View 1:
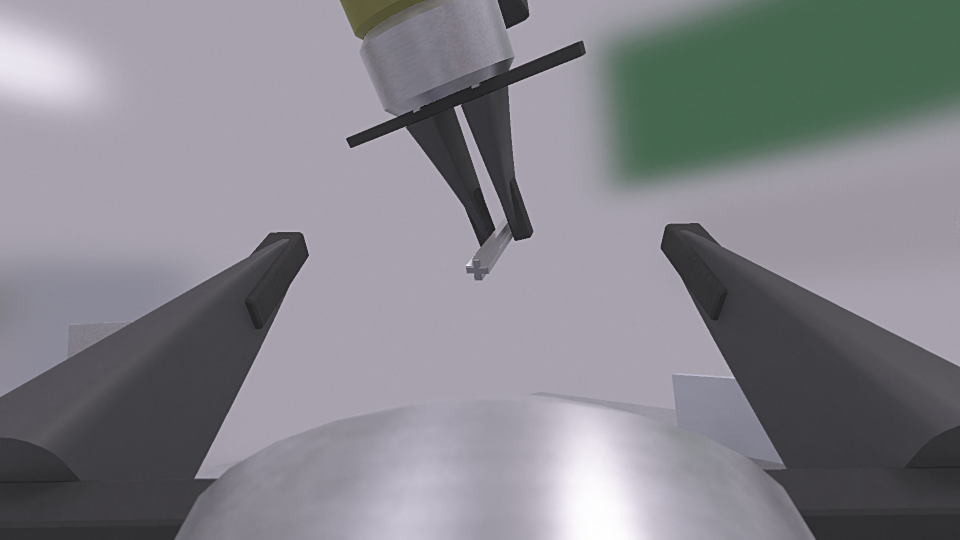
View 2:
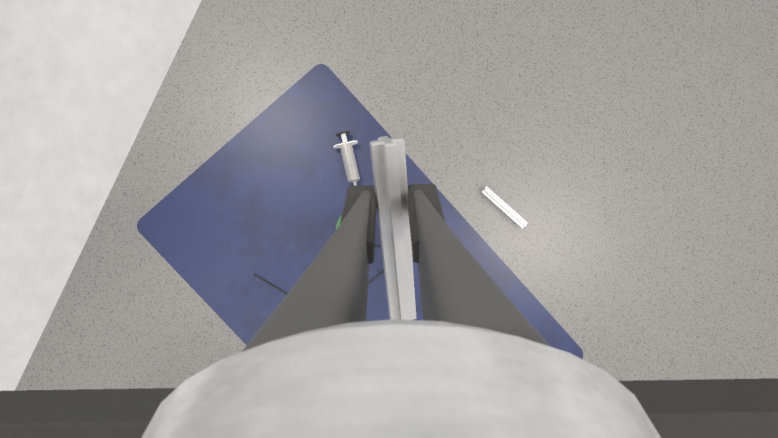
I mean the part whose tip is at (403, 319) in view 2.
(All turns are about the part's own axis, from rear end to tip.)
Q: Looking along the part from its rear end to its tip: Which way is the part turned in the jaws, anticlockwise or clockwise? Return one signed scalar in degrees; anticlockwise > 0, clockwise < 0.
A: 14.4
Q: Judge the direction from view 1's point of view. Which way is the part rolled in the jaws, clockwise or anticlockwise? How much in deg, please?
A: Clockwise, 14.4 degrees
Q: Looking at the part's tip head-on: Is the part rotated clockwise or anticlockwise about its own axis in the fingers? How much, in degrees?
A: Clockwise, 14.4 degrees
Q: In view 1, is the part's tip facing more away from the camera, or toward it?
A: Toward
